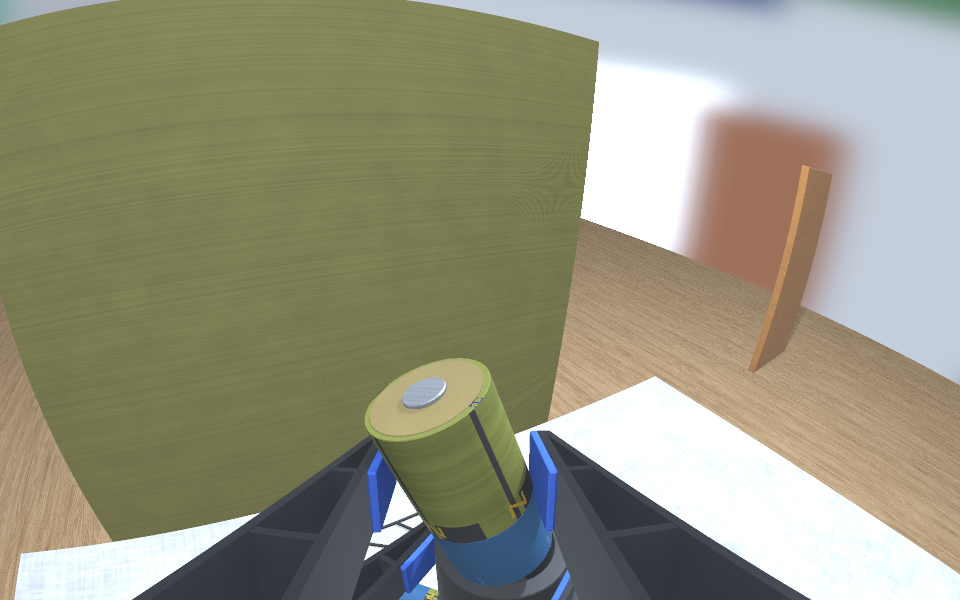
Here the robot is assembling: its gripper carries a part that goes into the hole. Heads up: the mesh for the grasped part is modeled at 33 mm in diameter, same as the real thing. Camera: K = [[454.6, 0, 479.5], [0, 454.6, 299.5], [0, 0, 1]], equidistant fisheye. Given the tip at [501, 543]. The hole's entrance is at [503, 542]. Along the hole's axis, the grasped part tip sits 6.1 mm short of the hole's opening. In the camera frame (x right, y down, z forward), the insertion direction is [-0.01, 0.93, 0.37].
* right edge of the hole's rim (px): [555, 544]
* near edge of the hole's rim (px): [500, 584]
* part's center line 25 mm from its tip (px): [474, 493]
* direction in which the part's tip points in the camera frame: [0.33, 0.88, 0.35]
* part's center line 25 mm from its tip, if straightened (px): [505, 490]
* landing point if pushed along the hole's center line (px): [500, 554]
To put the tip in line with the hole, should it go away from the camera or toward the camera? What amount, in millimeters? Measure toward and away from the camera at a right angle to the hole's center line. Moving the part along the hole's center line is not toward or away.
5.1 mm away
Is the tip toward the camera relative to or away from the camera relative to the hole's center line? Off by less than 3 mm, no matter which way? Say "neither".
toward
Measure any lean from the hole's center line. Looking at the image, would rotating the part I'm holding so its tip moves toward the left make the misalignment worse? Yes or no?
No
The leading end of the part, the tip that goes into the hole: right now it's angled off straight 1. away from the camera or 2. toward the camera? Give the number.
1
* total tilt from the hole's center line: 20°
